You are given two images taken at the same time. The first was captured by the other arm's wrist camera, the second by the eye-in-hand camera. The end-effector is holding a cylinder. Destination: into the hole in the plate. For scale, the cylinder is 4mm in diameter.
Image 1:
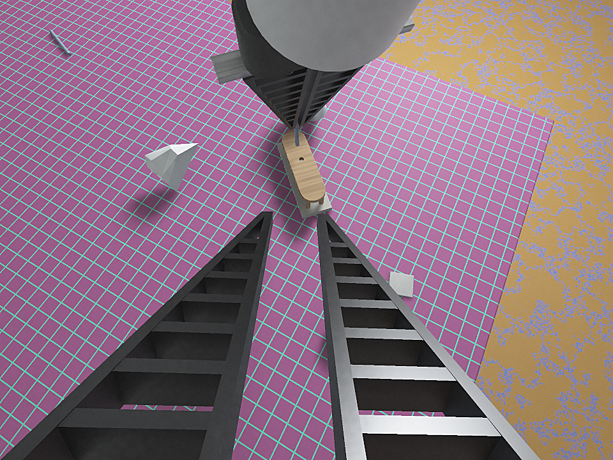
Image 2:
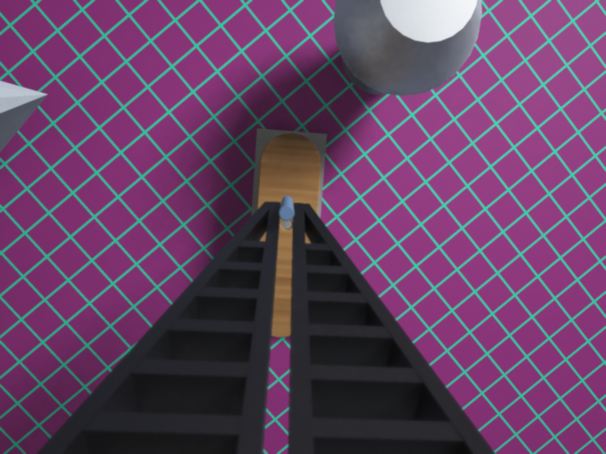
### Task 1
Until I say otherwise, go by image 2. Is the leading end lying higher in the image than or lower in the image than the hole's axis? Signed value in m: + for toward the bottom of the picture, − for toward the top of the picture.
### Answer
-0.0100
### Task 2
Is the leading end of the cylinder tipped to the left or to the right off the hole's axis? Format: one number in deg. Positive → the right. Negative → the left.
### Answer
1
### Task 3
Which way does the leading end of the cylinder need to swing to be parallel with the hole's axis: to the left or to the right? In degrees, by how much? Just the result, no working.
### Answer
left, 1°
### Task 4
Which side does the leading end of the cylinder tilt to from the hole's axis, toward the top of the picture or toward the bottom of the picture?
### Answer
up
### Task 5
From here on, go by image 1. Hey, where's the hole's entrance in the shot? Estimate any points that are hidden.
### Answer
(301, 159)
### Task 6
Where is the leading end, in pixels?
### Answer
(297, 144)
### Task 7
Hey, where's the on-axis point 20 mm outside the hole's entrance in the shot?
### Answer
(300, 146)
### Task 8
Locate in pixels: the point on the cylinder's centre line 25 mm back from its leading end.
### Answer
(296, 128)
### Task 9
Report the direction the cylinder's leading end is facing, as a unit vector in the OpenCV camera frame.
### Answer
[0.01, 0.34, 0.94]
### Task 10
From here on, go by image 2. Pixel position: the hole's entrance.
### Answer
(286, 224)
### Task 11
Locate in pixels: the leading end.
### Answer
(287, 201)
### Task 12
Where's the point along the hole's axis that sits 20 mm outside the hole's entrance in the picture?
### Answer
(287, 228)
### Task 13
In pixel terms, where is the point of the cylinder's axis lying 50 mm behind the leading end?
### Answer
(286, 211)
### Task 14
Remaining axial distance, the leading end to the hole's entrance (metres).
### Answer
0.0109 m
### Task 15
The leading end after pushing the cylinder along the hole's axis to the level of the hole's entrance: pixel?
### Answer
(286, 200)
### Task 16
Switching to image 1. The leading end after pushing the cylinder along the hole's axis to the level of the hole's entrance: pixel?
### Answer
(297, 151)
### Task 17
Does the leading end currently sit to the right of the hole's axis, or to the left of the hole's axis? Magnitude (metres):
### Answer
left, 0.0033 m
